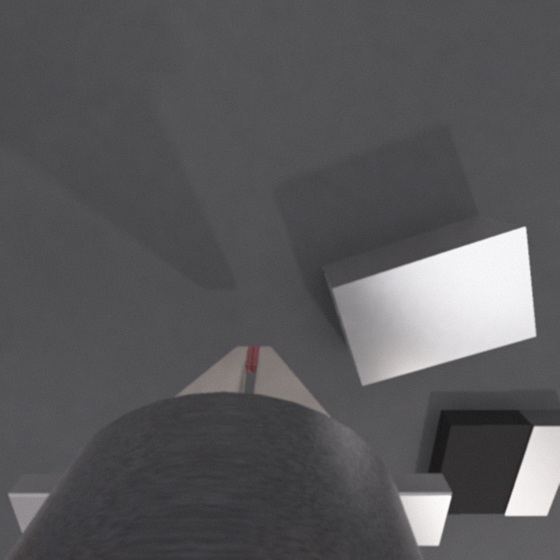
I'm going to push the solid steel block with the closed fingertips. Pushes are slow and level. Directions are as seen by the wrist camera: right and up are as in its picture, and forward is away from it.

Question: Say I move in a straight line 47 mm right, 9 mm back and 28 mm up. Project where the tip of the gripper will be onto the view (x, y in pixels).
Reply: (359, 289)

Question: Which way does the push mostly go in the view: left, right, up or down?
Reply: right

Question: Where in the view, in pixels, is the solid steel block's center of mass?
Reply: (421, 298)

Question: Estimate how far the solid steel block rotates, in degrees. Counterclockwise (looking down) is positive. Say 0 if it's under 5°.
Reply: -15
